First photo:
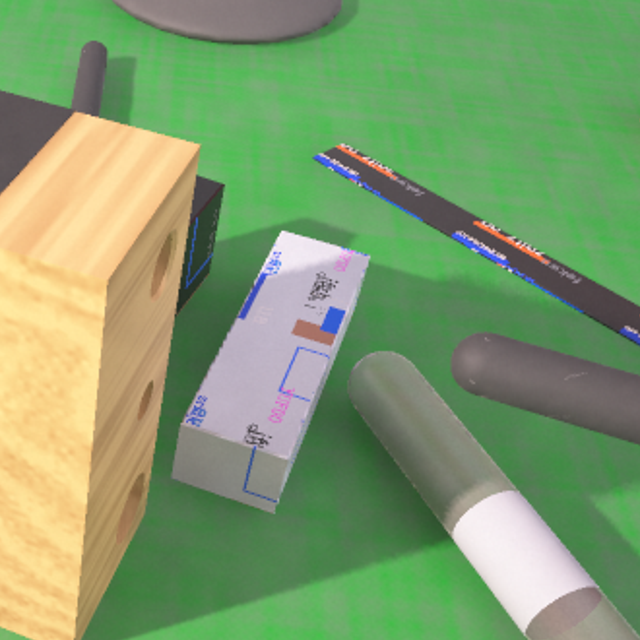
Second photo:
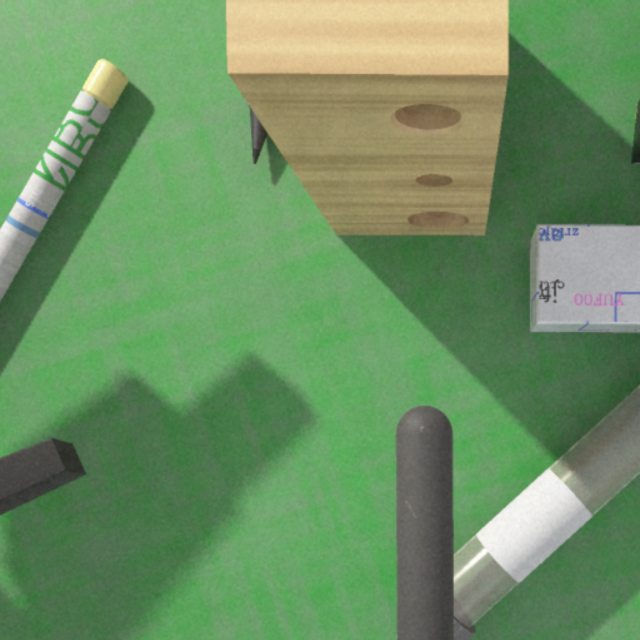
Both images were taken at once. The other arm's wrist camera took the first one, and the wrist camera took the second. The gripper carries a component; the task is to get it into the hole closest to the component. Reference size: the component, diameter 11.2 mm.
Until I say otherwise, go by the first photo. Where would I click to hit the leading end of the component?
(452, 354)
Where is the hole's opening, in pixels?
(164, 266)
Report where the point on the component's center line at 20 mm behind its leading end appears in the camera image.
(569, 389)
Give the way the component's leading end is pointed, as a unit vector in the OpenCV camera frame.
[-0.92, -0.31, 0.24]
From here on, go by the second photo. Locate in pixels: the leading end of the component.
(424, 406)
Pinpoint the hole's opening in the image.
(428, 120)
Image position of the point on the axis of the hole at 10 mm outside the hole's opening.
(428, 173)
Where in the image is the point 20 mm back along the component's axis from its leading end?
(424, 508)
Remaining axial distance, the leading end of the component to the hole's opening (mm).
54.6 mm
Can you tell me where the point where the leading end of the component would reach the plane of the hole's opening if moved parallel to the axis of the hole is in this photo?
(422, 120)
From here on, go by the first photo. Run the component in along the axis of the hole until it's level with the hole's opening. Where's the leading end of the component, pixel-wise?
(162, 268)
